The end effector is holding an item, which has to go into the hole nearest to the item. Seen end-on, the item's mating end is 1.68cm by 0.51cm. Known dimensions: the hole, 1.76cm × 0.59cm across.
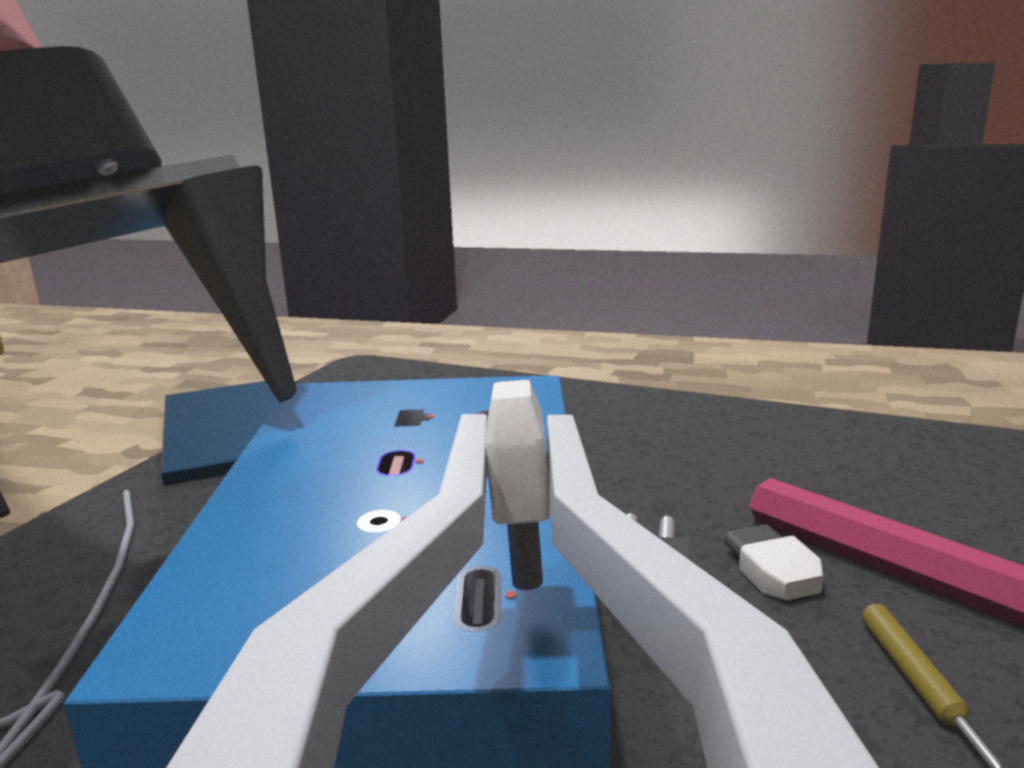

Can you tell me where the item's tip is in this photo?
(527,568)
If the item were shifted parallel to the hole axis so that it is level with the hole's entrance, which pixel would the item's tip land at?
(528,613)
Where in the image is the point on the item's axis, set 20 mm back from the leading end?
(517,455)
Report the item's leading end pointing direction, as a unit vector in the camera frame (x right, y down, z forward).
[0.09, 0.97, 0.21]
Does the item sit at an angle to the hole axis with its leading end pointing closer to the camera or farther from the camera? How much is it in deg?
9° closer
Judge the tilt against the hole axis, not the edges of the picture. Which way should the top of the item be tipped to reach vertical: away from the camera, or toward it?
toward
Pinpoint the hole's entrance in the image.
(478,596)
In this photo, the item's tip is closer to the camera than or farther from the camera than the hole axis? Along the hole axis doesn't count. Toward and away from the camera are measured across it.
closer
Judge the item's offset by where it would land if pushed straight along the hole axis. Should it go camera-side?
No.
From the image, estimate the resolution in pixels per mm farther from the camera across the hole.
3.3
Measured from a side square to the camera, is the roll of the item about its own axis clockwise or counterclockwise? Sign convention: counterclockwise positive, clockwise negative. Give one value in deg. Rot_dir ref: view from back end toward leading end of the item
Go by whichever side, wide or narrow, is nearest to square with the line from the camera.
-2
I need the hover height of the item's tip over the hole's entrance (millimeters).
9
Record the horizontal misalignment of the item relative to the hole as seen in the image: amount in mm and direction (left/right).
9 mm right
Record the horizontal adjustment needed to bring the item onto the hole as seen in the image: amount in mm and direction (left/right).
9 mm left
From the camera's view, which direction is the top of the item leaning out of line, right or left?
Left
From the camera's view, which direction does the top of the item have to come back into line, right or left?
Right
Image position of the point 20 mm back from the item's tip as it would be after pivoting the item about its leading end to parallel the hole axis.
(524,461)
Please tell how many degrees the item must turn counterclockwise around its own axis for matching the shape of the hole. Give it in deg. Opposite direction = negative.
0
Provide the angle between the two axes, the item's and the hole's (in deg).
9
